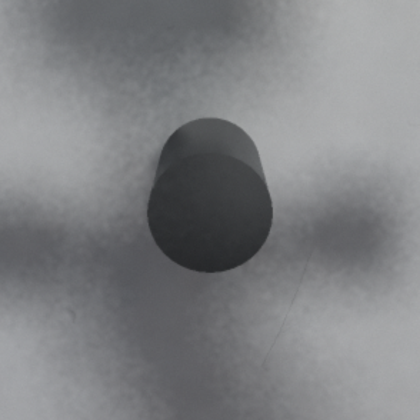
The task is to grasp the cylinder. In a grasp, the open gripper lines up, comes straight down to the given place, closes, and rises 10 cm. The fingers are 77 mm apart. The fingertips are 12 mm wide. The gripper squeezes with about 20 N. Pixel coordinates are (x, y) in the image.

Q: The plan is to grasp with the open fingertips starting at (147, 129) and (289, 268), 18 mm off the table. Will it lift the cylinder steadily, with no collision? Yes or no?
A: Yes
